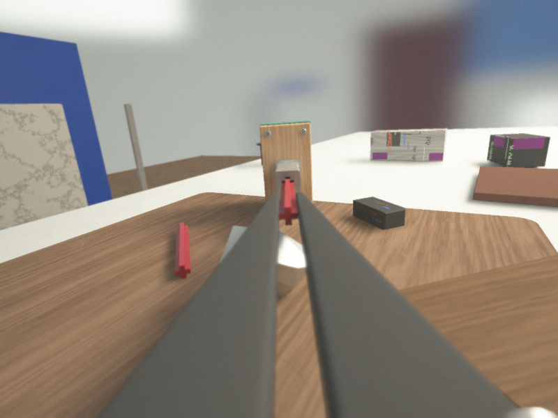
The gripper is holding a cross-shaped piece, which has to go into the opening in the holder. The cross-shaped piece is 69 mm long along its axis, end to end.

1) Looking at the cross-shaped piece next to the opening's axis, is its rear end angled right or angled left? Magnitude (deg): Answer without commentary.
0°

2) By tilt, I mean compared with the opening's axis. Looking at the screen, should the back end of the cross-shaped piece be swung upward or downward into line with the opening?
downward

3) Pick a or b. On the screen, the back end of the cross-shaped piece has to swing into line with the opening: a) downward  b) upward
a

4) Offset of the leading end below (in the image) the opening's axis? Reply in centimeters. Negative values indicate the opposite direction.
-0.1
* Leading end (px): [287, 185]
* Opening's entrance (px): [287, 182]
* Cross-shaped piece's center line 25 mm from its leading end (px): [287, 193]
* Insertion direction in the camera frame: [0.03, -0.30, 0.96]
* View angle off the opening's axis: 12°
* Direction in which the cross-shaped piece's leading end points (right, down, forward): [0.03, -0.25, 0.97]
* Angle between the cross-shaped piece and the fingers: 4°

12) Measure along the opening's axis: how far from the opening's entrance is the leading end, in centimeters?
Unclear from nearly end-on: probably 0 to 2 cm. A look from the side would help.
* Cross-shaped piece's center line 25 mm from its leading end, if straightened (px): [287, 195]
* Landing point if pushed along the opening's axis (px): [287, 181]
